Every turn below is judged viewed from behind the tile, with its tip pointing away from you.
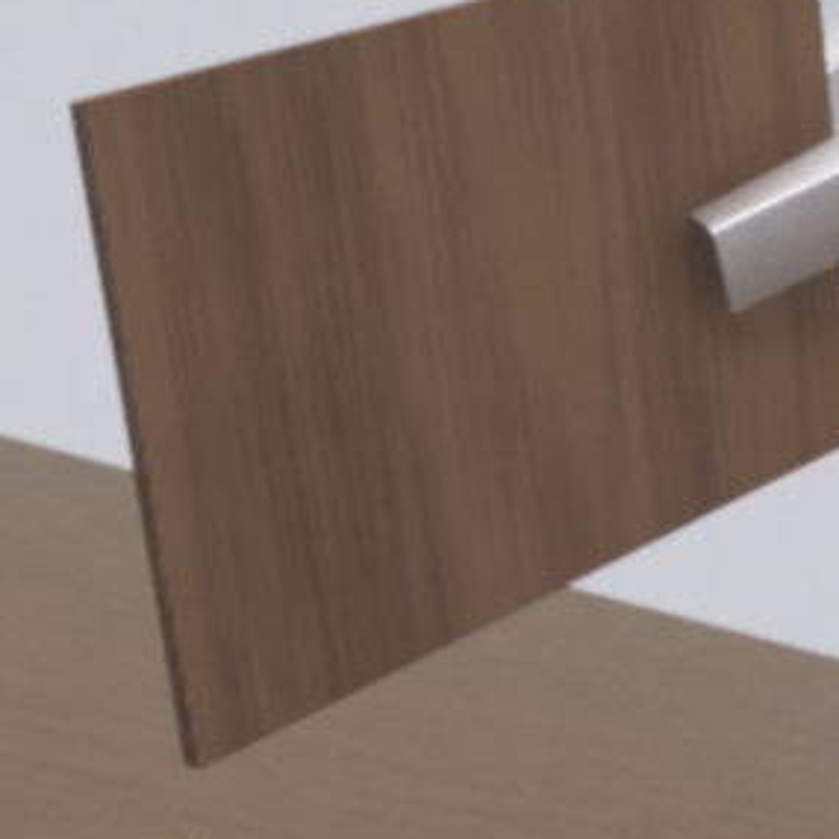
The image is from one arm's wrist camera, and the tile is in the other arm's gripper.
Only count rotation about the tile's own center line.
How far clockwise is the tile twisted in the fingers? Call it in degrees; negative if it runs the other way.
15
